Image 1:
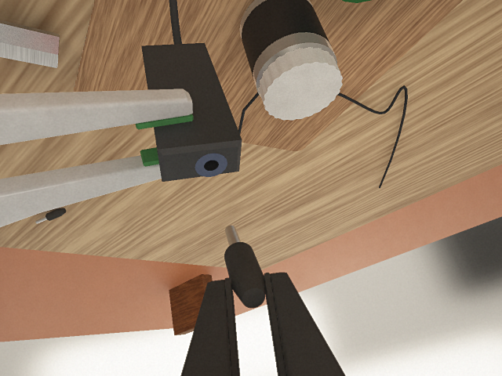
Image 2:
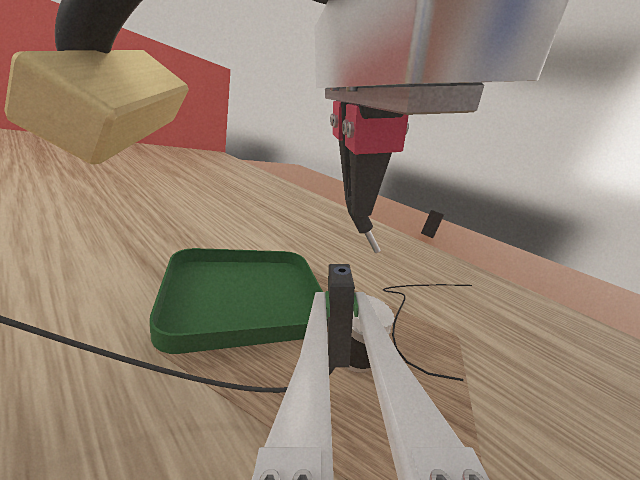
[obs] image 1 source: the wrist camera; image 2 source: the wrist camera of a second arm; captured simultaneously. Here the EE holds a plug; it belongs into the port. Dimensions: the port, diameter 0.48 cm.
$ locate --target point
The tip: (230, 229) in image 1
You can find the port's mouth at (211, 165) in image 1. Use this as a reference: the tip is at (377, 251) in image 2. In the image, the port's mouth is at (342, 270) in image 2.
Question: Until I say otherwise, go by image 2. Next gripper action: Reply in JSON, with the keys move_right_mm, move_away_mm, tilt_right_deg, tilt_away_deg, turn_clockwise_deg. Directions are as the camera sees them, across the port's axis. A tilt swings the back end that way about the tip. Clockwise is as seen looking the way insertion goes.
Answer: {"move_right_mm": -20.9, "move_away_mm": -8.7, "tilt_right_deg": 28, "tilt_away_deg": 11, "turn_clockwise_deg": 0}
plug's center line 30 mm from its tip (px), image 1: (246, 277)
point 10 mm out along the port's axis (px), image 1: (217, 188)
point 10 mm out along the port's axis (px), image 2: (342, 256)
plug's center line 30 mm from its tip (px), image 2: (357, 212)
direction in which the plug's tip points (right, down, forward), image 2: [0.49, 0.77, 0.41]
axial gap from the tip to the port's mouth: 10.5 mm
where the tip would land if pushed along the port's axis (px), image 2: (376, 266)
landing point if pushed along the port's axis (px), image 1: (223, 206)

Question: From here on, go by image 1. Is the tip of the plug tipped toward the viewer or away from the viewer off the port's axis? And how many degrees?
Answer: away, 29°

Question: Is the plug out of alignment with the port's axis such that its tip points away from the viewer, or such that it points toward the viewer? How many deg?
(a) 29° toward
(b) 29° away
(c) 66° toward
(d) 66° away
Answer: b
